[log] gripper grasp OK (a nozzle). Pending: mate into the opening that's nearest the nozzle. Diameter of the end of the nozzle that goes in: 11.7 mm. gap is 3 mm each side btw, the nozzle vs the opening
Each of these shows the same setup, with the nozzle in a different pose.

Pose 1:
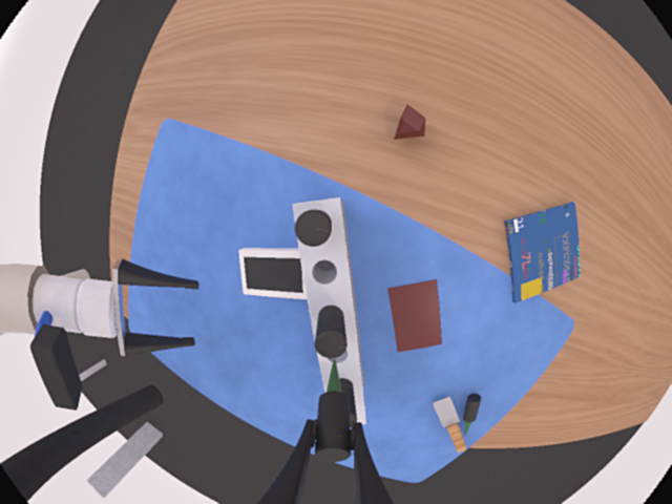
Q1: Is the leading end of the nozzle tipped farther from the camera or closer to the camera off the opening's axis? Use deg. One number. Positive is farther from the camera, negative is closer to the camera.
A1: -6
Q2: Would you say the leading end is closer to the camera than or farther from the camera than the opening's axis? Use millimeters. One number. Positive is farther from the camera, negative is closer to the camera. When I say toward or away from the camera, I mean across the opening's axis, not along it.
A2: 0.9
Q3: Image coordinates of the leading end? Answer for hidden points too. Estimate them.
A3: (334, 360)

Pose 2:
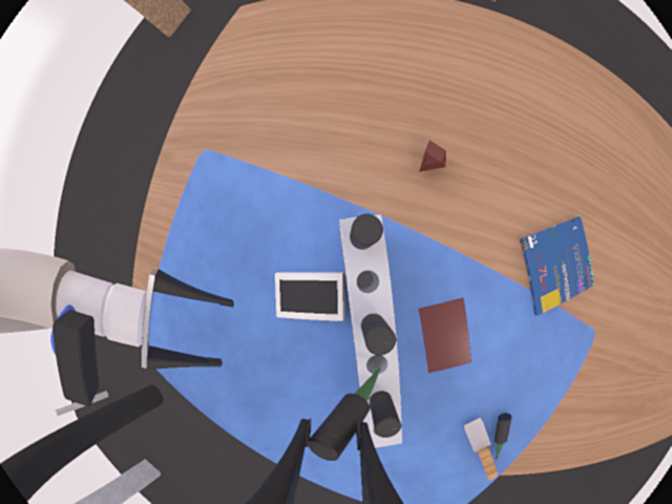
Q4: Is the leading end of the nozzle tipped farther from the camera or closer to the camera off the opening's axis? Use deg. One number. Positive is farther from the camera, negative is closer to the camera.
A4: -6
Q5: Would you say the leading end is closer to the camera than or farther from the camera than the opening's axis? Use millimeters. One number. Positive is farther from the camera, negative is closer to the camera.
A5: -2.0
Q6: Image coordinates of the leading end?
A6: (379, 368)

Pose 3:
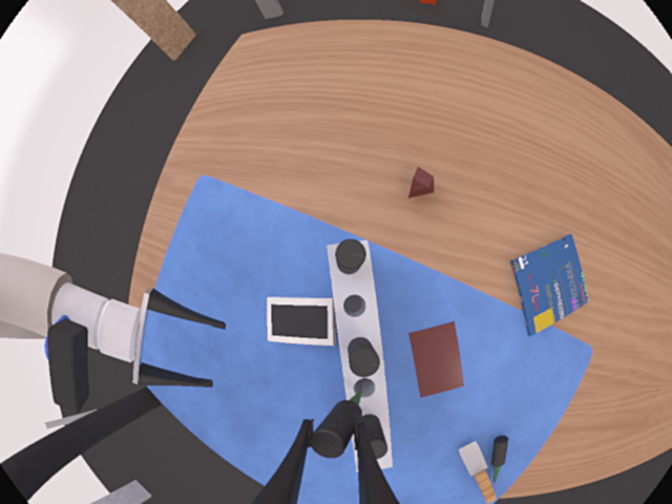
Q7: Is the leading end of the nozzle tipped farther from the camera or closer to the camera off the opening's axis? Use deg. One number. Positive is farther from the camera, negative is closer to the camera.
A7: 4
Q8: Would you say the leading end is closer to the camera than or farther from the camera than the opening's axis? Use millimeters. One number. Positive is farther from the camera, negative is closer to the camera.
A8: 1.4
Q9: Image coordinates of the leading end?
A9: (361, 390)

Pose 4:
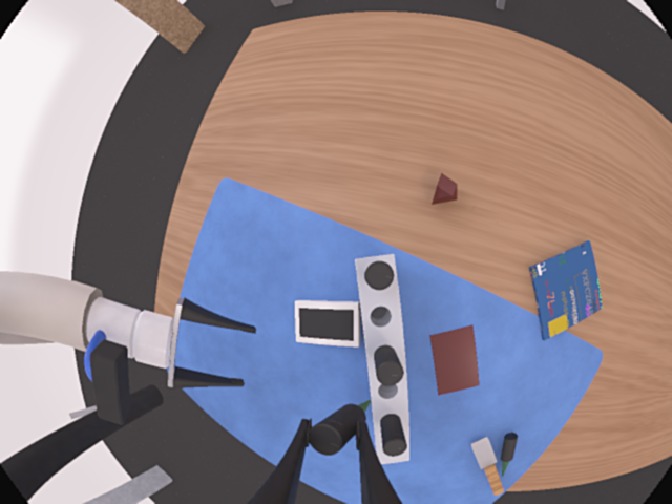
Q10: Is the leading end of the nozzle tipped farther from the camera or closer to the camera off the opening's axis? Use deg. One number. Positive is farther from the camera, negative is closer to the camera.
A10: 15
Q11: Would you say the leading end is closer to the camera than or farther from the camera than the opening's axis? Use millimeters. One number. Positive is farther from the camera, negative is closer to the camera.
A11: -2.9
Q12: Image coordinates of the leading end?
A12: (369, 401)

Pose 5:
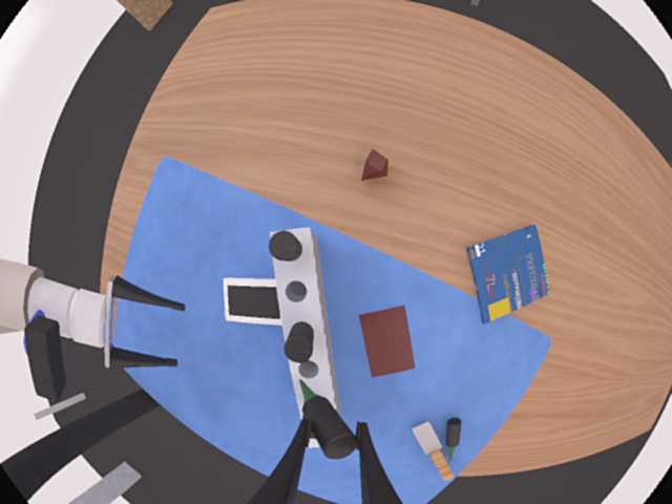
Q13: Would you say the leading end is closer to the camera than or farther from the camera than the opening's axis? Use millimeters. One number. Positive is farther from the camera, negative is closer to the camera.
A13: 2.6
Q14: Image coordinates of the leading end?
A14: (300, 380)

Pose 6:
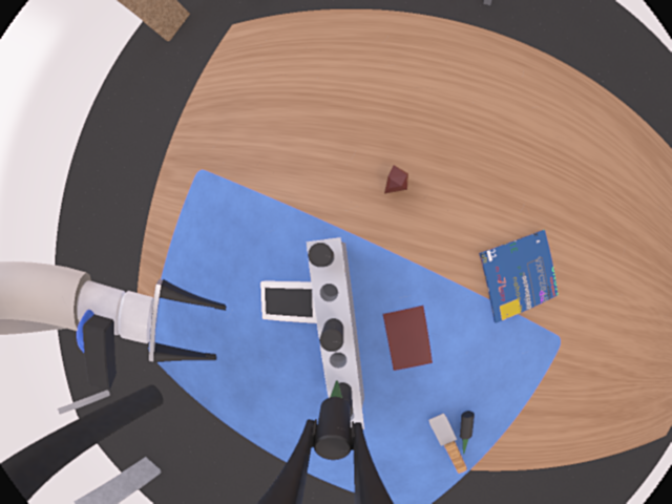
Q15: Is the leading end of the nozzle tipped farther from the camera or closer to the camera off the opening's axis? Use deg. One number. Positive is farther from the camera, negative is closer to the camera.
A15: 0
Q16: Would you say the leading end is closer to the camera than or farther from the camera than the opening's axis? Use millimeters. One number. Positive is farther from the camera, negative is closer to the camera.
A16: 0.0
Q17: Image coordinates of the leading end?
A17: (336, 381)

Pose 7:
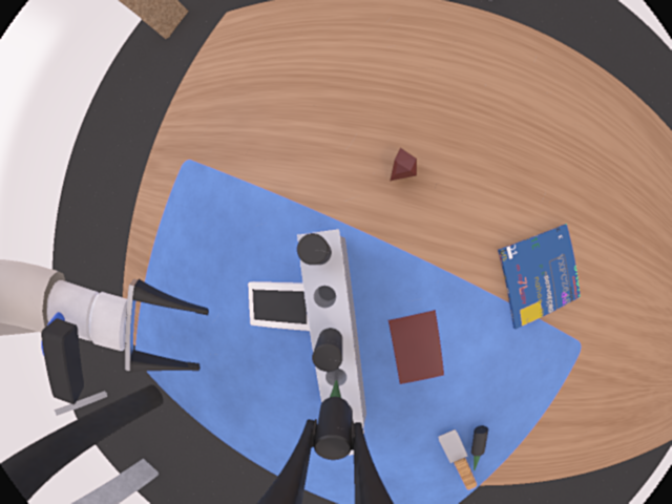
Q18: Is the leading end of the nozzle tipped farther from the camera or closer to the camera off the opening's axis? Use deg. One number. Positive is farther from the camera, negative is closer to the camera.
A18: 0
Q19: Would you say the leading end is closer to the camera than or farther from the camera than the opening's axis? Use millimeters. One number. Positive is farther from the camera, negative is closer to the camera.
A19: 1.6
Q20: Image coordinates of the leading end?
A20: (336, 381)

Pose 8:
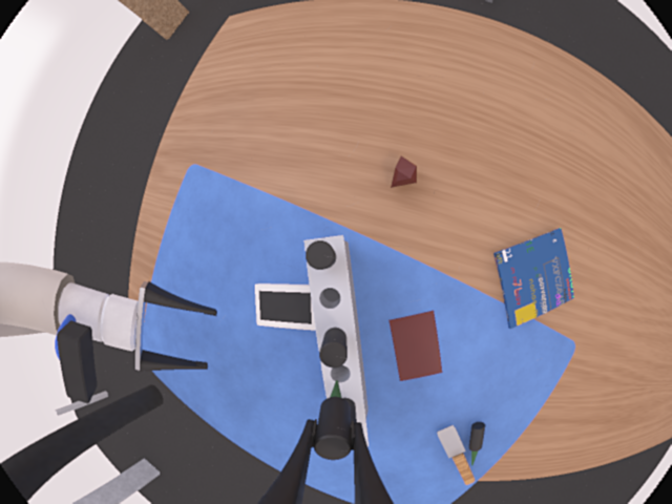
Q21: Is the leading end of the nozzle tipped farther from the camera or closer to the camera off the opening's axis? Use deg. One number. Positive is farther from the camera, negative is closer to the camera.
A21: 0
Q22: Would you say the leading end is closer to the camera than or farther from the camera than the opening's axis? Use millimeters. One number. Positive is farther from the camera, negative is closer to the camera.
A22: -1.2
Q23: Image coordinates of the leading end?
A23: (336, 381)
